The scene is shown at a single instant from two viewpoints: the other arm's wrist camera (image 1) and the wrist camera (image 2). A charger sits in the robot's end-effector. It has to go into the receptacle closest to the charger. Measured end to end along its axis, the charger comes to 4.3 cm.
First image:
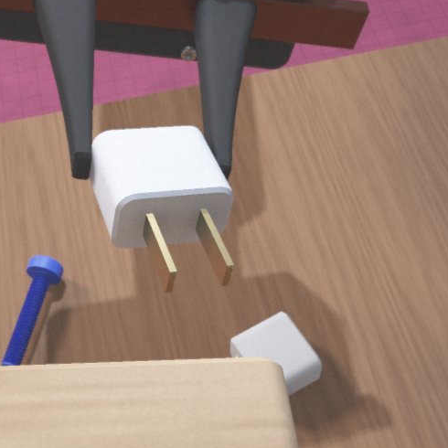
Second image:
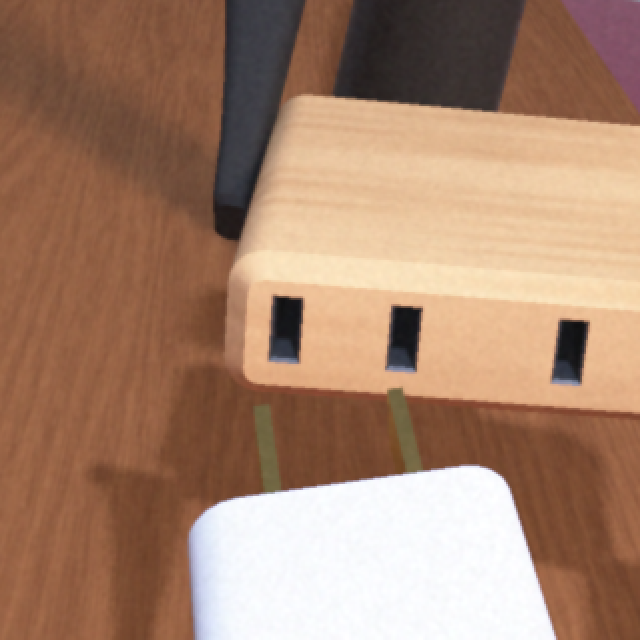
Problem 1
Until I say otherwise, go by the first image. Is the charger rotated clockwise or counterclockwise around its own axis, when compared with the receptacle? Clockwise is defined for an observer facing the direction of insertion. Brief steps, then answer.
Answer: Across its tip, its midline runs from (168, 283) to (231, 276)
Matched to the receptacle, that would run from (167, 286) to (232, 274)
So it's rolled about 6° counterclockwise
So: counterclockwise
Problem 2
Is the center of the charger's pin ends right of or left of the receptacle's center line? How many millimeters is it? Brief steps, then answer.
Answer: Tip at (200, 280), receptacle at (211, 374)
Gap along the axis ≈ 21.2 mm
Pushed straight in, it lands at (212, 367)
Its miss has a component of 2.5 px right
Scale that way ≈ 5.17 px/mm
Offset = 2.5 / 5.17 = 0.5 mm
So: 0.5 mm right
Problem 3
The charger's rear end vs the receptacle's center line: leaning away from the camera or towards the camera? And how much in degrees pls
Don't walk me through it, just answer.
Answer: 3° away
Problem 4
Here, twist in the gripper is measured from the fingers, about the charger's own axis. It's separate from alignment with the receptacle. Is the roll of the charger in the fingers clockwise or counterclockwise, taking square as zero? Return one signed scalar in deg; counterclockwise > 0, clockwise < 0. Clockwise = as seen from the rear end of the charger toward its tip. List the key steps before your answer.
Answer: Across its tip, its midline runs from (168, 283) to (231, 276)
Square in the fingers, that would run from (168, 283) to (231, 277)
So it's rolled about 1° clockwise
So: -1
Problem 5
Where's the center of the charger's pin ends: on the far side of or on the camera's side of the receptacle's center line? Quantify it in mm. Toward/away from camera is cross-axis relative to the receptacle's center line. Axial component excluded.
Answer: 2.4 mm to the camera's side
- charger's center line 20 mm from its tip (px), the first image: (172, 216)
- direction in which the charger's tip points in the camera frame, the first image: [0.26, 0.68, -0.68]
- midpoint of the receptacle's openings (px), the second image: (345, 334)
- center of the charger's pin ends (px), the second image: (329, 420)
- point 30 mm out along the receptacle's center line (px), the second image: (320, 493)
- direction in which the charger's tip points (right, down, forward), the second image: [-0.26, -0.46, 0.85]
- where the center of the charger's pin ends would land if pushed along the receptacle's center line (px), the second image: (346, 315)
